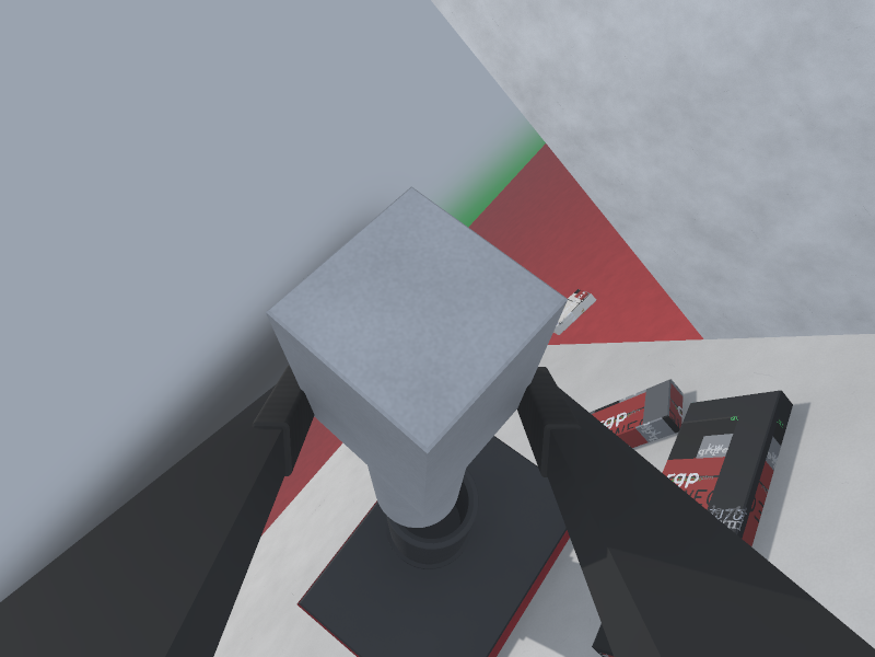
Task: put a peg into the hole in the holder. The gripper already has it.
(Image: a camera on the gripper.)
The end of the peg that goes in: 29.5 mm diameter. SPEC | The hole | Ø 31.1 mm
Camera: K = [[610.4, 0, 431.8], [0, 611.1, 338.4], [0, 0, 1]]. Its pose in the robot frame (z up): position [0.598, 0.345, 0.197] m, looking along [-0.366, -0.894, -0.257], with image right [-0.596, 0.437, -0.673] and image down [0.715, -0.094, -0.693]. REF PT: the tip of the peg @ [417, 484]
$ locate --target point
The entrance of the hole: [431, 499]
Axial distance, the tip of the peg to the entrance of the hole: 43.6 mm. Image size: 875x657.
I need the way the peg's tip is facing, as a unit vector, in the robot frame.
[0.00, -0.85, -0.52]

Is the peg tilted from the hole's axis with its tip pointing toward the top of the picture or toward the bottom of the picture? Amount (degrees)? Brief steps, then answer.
Tip at [417, 484]
50 mm back along its center line: [417, 441]
If it were straight, that would be at [417, 442]
The difference has a component of 0.8 px toward the top of the picture
At about 3.55 px/mm, that's 0.8 / 3.55 = 0.2 mm
Its tail end leans asin(0.2 / 50) = 0° that way
=> 0°

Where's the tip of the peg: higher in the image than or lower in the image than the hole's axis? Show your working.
Tip at [417, 484], hole at [431, 499]
Gap along the axis ≈ 43.6 mm
Pushed straight in, it lands at [416, 508]
Its miss has a component of 9.0 px toward the bottom of the picture
Scale that way ≈ 2.47 px/mm
Offset = 9.0 / 2.47 = 3.6 mm
=> lower

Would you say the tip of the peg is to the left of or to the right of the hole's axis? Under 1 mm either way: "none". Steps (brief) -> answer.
Tip at [417, 484], hole at [431, 499]
Gap along the axis ≈ 43.6 mm
Pushed straight in, it lands at [416, 508]
Its miss has a component of 14.8 px to the left
Scale that way ≈ 2.42 px/mm
Offset = 14.8 / 2.42 = 6.1 mm
=> left

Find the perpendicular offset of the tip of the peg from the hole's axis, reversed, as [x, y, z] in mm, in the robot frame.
[-6.6, 1.4, -2.3]

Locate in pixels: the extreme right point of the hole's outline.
[469, 499]

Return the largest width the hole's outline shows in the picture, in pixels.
76

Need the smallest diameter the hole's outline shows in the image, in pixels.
74

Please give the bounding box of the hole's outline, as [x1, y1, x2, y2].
[394, 462, 469, 538]

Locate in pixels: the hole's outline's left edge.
[394, 498]

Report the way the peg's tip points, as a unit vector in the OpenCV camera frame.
[-0.02, 0.44, 0.90]

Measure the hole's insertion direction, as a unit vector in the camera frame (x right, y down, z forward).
[-0.02, 0.44, 0.90]

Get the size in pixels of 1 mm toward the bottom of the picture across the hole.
2.4

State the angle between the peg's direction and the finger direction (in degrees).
44

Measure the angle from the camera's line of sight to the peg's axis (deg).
13

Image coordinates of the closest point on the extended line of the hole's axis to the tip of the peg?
[434, 473]
